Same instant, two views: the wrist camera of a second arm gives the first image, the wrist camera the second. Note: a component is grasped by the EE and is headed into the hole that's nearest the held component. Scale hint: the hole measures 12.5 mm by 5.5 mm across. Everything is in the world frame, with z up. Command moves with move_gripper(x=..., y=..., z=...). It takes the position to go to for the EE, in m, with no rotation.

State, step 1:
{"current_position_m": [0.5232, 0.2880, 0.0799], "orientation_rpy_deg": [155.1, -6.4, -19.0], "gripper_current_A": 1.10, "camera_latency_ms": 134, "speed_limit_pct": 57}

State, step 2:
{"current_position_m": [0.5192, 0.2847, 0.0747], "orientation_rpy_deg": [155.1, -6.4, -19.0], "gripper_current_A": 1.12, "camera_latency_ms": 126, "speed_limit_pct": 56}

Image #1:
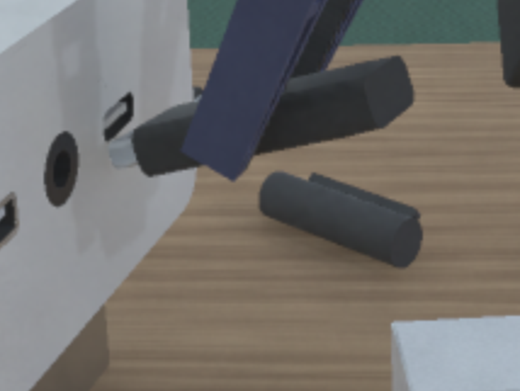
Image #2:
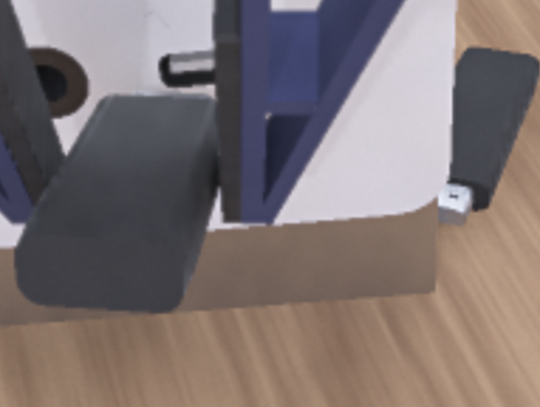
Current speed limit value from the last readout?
56%
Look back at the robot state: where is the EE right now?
[0.5192, 0.2847, 0.0747]
